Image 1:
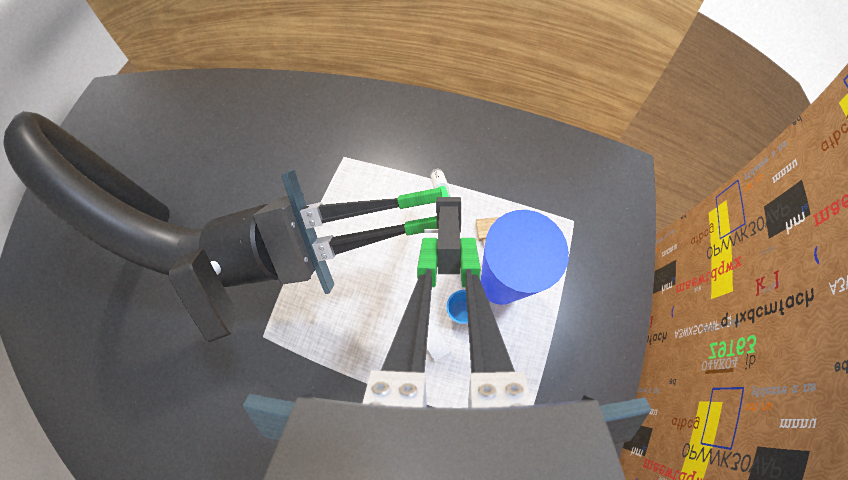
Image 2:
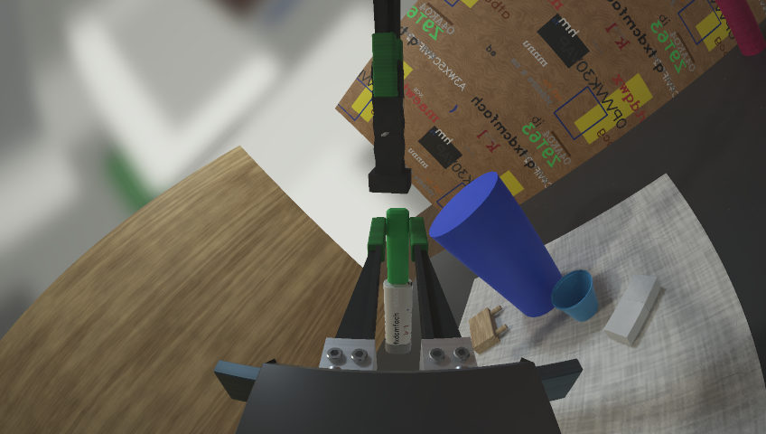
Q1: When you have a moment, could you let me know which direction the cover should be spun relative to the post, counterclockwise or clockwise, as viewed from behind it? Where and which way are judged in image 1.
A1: Counterclockwise
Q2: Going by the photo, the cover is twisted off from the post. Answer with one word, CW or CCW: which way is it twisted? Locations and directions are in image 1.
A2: CW
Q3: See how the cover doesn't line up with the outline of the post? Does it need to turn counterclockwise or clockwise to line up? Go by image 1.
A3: counterclockwise
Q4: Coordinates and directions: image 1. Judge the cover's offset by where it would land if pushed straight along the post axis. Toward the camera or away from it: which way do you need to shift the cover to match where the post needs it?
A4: Away
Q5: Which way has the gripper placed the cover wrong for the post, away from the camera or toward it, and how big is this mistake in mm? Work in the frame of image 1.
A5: Toward the camera, 4.2 mm.
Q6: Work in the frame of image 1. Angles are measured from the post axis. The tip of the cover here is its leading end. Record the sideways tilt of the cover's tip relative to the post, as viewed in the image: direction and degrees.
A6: Right, 6°
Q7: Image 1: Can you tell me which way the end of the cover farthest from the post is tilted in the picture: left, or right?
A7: Left
